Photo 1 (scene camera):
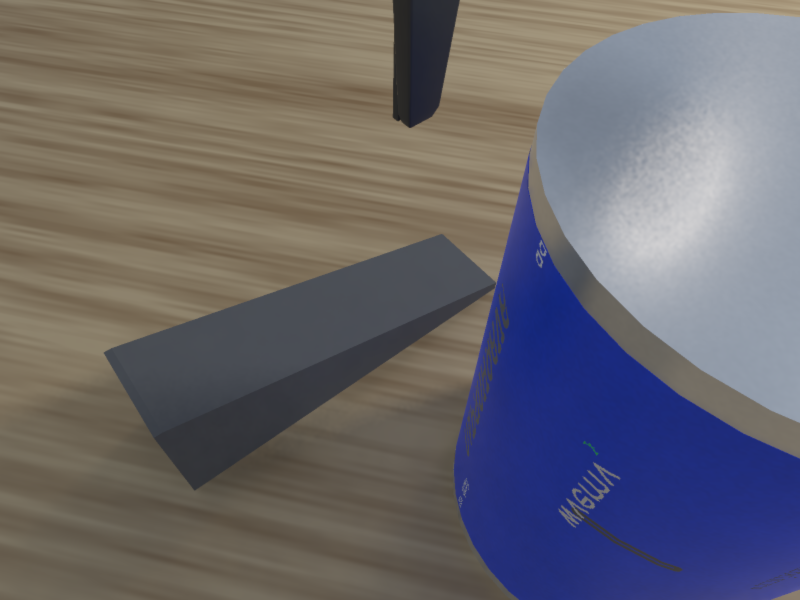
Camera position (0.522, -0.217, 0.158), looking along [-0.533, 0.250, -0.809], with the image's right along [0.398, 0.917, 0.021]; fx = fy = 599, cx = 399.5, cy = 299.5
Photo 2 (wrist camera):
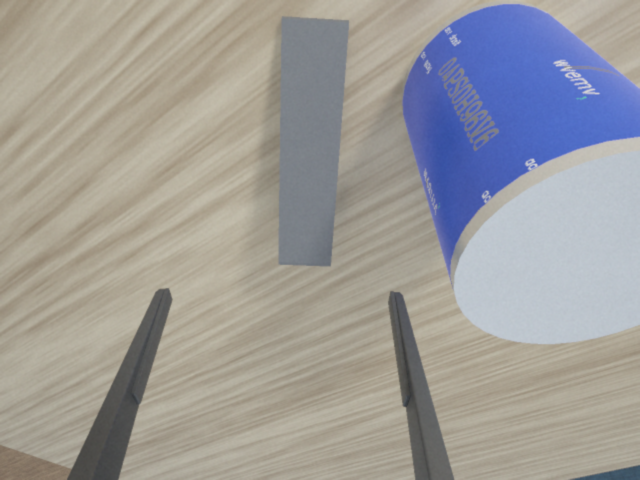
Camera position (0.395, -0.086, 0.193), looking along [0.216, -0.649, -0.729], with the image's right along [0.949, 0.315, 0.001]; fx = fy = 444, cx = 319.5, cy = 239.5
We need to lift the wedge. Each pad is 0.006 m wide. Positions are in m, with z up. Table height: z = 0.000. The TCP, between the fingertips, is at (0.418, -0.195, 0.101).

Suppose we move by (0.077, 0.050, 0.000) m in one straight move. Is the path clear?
No

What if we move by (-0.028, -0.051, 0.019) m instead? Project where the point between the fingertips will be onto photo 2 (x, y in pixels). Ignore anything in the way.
(164, 409)

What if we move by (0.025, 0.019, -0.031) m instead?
(367, 209)

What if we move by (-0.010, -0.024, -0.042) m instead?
(248, 248)

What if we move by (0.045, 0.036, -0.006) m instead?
(457, 237)
